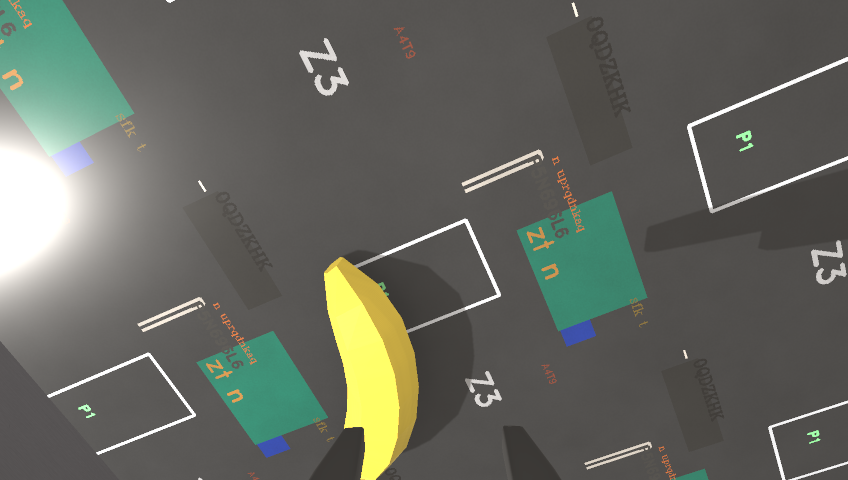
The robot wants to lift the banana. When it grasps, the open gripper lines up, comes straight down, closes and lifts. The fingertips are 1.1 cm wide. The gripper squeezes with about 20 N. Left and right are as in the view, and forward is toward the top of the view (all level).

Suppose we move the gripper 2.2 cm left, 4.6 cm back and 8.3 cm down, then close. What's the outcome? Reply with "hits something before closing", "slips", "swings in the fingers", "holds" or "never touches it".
holds

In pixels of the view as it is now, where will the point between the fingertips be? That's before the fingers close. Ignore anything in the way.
[385, 391]

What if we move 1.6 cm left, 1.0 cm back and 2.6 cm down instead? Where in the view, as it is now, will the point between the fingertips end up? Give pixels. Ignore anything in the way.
[388, 406]

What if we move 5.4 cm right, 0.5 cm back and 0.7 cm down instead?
[602, 435]
